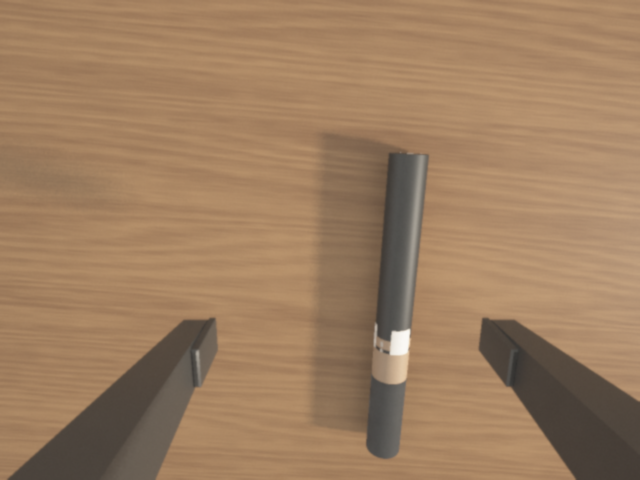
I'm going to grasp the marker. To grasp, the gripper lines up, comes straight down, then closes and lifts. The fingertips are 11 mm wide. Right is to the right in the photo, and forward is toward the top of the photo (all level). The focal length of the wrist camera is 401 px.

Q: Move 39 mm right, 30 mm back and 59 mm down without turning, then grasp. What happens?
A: It's held firmly, and lifts cleanly.

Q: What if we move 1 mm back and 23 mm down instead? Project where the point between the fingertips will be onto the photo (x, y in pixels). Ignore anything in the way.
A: (343, 304)

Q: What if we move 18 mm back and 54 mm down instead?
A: (338, 311)
